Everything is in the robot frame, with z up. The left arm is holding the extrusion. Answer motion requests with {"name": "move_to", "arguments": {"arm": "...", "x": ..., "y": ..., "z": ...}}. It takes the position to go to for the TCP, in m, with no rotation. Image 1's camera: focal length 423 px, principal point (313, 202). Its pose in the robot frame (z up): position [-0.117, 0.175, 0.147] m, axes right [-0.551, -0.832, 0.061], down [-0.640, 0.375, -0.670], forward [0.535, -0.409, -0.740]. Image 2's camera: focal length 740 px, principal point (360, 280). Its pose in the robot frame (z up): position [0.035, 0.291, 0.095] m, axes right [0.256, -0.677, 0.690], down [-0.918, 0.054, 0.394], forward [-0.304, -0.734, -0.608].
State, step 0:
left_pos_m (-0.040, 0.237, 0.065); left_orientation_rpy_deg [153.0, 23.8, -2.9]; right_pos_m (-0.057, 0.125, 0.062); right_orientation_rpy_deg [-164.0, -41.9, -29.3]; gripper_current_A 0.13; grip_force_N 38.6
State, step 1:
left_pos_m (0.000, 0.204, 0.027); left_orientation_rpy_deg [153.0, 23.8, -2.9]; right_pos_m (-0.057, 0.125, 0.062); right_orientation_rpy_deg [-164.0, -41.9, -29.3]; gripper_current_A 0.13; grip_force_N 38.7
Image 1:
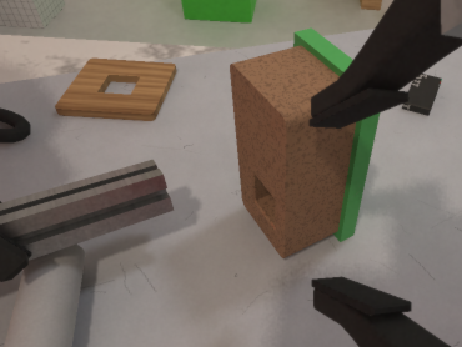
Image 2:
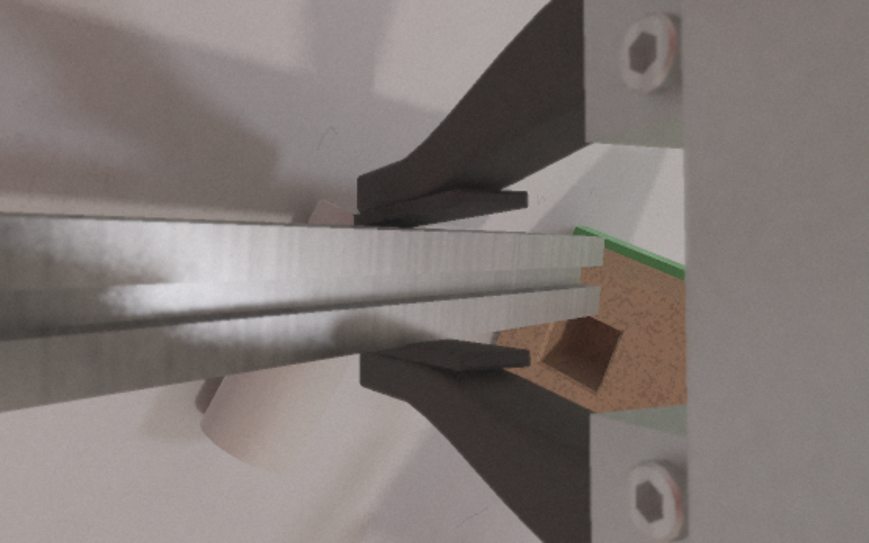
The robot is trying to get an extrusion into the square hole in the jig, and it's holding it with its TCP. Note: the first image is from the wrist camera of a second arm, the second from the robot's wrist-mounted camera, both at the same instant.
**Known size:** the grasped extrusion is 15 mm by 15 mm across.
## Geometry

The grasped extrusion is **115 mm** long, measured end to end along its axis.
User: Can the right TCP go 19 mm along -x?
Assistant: {"name": "move_to", "arguments": {"arm": "right", "x": -0.076, "y": 0.125, "z": 0.062}}
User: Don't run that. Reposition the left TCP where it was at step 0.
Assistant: {"name": "move_to", "arguments": {"arm": "left", "x": -0.040, "y": 0.237, "z": 0.065}}
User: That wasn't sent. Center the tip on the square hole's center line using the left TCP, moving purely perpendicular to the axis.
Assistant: {"name": "move_to", "arguments": {"arm": "left", "x": -0.023, "y": 0.204, "z": 0.023}}
